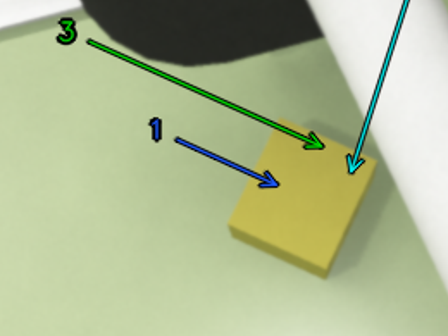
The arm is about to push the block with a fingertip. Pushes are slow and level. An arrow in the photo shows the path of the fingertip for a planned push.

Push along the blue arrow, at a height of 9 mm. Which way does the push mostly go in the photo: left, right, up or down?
right

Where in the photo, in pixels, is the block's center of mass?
(303, 200)

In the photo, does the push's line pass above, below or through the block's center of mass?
Through it

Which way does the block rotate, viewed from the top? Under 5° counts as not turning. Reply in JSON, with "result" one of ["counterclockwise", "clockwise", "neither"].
{"result": "neither"}
